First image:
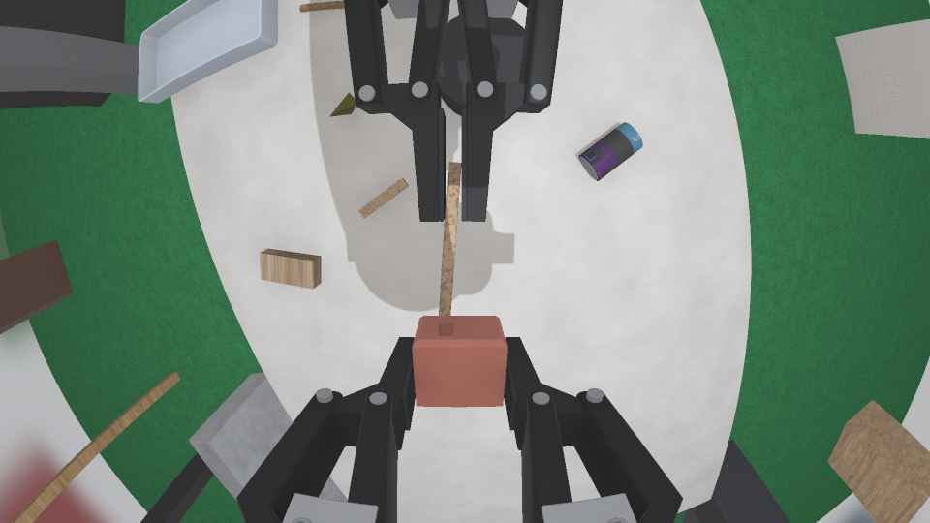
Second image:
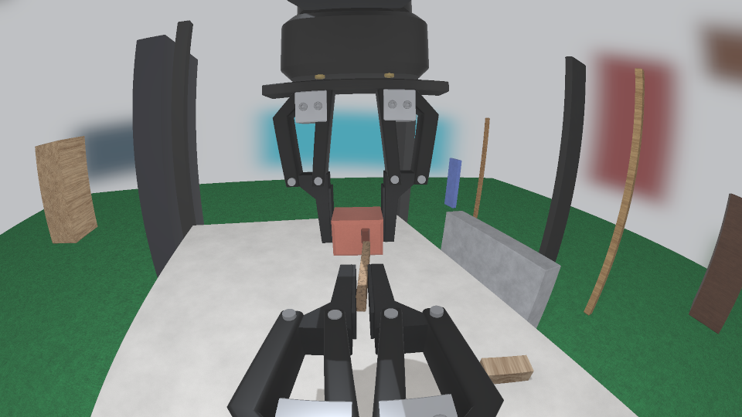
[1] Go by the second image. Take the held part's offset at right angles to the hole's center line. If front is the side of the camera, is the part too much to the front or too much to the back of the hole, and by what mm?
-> Too much to the back, 5.7 mm.
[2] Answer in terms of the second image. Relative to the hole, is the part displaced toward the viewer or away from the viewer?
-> Away from the viewer
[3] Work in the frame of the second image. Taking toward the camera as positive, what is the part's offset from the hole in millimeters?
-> -5.7 mm
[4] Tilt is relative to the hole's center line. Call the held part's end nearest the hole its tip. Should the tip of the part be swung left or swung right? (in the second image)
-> It should be swung left.
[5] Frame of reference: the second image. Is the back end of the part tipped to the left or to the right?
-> left
